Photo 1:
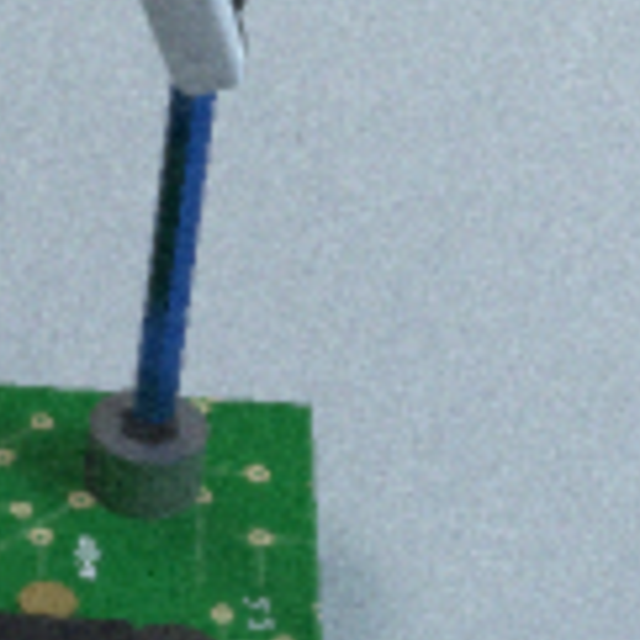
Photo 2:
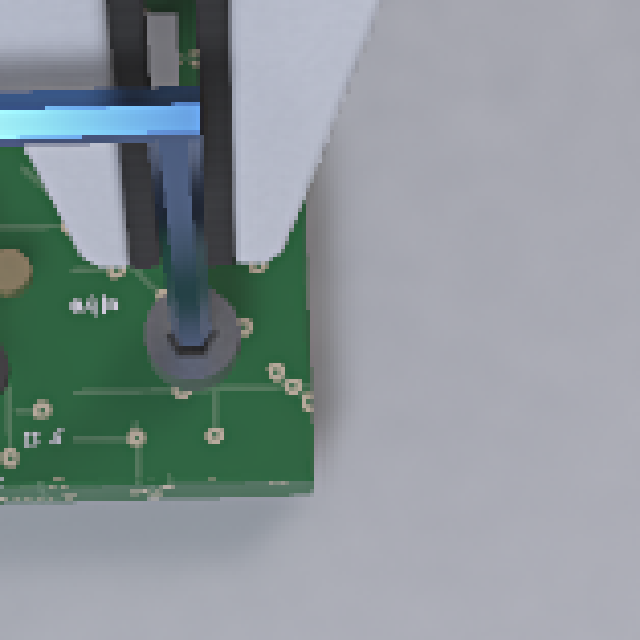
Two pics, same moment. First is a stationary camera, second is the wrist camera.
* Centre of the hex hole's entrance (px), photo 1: (149, 425)
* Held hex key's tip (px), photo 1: (153, 411)
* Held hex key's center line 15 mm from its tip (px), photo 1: (175, 231)
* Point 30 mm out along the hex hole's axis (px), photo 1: (196, 57)
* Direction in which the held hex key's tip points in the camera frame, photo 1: [-0.03, 0.74, 0.67]
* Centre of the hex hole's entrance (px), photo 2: (192, 332)
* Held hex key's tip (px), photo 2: (191, 330)
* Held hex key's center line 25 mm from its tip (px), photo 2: (184, 252)
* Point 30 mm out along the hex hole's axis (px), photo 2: (183, 238)
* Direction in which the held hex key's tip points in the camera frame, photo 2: [0.03, 0.19, 0.98]
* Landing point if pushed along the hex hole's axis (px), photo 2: (191, 334)
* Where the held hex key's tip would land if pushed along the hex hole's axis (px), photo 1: (151, 425)
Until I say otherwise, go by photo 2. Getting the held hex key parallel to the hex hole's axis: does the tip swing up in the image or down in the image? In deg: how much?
0°
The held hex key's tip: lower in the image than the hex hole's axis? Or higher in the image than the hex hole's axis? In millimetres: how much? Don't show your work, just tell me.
0.1 mm lower
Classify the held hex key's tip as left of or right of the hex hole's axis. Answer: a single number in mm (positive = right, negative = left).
0.0
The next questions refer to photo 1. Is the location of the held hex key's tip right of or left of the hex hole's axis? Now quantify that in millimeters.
0.1 mm right
